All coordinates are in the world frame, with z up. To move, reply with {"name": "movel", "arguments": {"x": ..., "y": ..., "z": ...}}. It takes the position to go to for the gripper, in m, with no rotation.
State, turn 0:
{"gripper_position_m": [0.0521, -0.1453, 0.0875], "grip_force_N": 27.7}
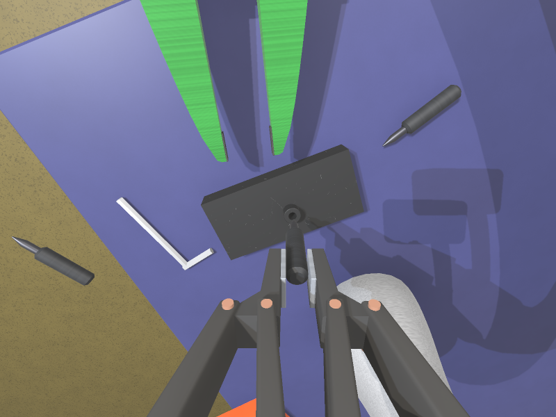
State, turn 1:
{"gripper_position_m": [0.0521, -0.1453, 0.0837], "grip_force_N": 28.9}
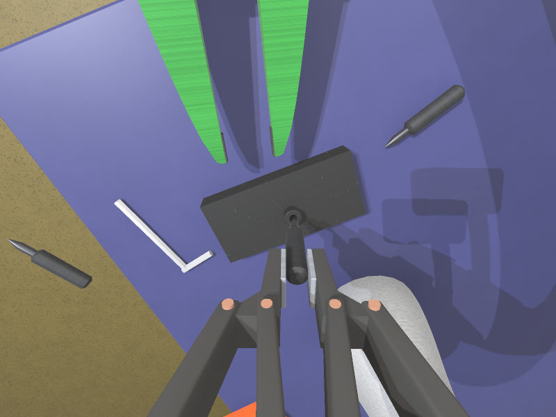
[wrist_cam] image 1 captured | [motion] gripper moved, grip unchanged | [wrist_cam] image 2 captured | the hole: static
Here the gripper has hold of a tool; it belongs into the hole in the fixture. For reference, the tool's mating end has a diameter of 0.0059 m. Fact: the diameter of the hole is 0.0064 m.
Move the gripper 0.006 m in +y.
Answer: {"name": "movel", "arguments": {"x": 0.0521, "y": -0.1393, "z": 0.0837}}
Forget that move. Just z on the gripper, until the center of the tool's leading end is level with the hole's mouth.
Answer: {"name": "movel", "arguments": {"x": 0.0521, "y": -0.1453, "z": 0.0762}}
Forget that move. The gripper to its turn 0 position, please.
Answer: {"name": "movel", "arguments": {"x": 0.0521, "y": -0.1453, "z": 0.0875}}
